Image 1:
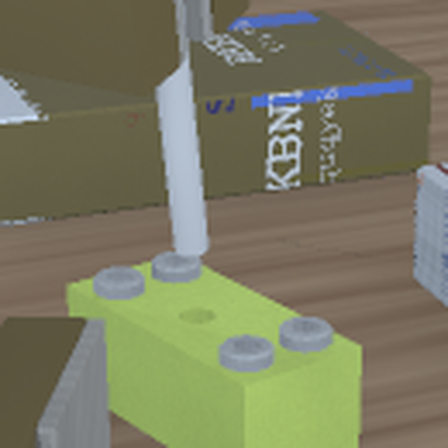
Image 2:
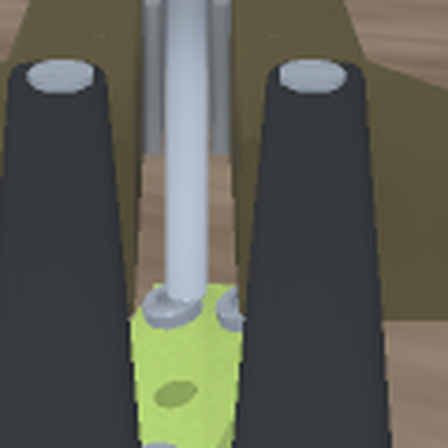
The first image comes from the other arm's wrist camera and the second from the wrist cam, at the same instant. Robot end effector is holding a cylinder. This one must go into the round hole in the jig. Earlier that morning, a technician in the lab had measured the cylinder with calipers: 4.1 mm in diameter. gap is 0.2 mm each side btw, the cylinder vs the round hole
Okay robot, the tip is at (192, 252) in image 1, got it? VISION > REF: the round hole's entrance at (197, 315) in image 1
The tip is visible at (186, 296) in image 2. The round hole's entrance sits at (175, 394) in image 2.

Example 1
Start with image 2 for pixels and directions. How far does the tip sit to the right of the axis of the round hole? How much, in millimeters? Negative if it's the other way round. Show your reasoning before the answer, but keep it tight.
Tip at (186, 296), round hole at (175, 394)
Gap along the axis ≈ 10.2 mm
Pushed straight in, it lands at (207, 379)
Its miss has a component of 35.1 px to the right
Scale that way ≈ 9.59 px/mm
Offset = 35.1 / 9.59 = 3.7 mm
=> 3.7
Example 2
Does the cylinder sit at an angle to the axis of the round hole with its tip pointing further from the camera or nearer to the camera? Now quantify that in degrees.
0°
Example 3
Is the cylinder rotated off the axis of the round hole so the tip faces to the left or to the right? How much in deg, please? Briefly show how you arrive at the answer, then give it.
Tip at (186, 296)
30 mm back along its center line: (186, 24)
If it were straight, that would be at (119, 36)
The difference has a component of 68.0 px to the right
At about 10.24 px/mm, that's 68.0 / 10.24 = 6.6 mm
Its top leans asin(6.6 / 30) = 13° that way, so its tip points to the left
=> 13° left
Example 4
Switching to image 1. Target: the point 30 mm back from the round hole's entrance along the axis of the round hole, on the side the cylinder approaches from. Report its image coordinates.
(195, 87)
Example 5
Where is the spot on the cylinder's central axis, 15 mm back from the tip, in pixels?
(180, 146)
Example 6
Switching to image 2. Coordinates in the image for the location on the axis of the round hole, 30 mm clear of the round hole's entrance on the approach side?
(108, 142)
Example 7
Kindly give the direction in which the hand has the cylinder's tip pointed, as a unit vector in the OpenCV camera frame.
[0.00, 0.96, 0.29]
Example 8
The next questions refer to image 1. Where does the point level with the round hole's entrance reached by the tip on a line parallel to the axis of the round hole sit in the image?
(193, 328)
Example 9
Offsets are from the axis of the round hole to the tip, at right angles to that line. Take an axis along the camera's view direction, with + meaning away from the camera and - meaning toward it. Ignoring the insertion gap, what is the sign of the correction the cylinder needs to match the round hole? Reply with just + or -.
+
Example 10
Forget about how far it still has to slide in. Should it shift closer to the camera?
No
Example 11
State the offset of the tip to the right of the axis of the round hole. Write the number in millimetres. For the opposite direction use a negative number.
-0.6
